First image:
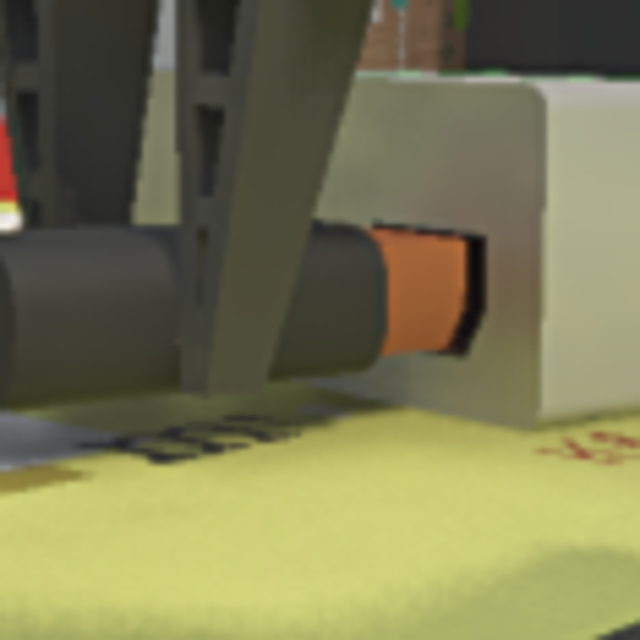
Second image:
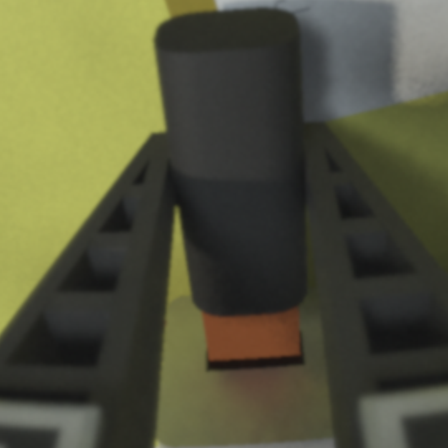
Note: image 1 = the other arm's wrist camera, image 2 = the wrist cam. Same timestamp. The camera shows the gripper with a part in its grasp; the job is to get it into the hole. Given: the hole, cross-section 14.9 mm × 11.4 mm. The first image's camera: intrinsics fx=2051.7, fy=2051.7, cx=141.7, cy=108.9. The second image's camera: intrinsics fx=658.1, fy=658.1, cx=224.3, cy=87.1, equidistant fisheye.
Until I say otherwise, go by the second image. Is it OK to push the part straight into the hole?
Yes. It's lined up and straight, so slide it straight in.

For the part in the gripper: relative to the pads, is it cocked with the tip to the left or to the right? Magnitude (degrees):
0°

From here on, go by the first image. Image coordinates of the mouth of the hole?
(427, 290)

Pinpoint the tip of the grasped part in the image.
(412, 287)

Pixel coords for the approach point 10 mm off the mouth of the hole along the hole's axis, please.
(352, 296)

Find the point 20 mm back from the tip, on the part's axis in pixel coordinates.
(256, 299)

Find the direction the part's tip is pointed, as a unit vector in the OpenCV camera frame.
[0.79, 0.00, 0.61]

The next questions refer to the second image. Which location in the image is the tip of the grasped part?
(253, 334)

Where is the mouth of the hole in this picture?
(254, 341)

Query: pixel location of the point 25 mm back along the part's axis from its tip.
(242, 213)

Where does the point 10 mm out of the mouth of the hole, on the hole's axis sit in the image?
(250, 298)

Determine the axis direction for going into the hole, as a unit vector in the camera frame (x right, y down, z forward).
[0.09, 0.90, 0.43]

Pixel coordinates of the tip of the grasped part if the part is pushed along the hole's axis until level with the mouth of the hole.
(254, 342)

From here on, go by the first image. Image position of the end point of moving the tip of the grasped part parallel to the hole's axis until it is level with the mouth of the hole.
(427, 286)
